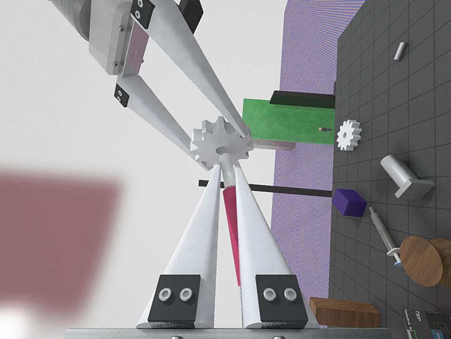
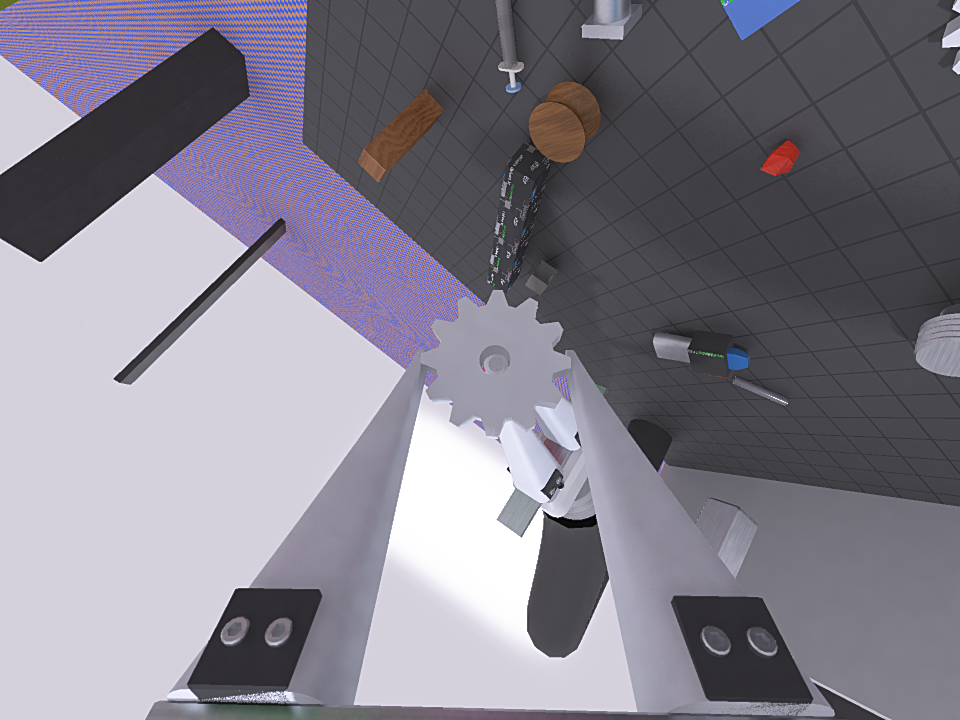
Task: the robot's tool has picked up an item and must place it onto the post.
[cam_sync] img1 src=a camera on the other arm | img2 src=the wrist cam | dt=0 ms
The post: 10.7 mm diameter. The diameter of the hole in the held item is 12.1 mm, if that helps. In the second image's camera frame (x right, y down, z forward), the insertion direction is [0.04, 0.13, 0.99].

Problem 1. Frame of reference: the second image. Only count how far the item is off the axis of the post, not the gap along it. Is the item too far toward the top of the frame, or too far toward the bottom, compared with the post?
Too far toward the bottom
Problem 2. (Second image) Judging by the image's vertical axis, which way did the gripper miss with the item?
Down
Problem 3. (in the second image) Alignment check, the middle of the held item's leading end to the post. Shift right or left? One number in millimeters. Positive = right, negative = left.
-0.1
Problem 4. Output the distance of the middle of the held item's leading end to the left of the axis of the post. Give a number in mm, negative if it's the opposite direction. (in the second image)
-0.1
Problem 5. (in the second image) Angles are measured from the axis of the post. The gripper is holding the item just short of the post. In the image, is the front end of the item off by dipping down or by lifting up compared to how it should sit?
down
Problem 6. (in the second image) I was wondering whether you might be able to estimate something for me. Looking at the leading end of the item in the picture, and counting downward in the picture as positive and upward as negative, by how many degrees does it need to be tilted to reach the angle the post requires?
-6.6°
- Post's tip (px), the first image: (224, 154)
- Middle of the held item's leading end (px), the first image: (222, 150)
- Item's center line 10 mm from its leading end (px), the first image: (221, 142)
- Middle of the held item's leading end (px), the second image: (496, 368)
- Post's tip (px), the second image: (496, 364)
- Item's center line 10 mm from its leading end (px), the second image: (495, 362)
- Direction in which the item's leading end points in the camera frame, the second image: [0.07, 0.25, 0.97]
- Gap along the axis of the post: 4.2 mm
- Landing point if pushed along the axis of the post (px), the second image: (496, 369)
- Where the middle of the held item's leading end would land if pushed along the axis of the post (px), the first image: (223, 154)
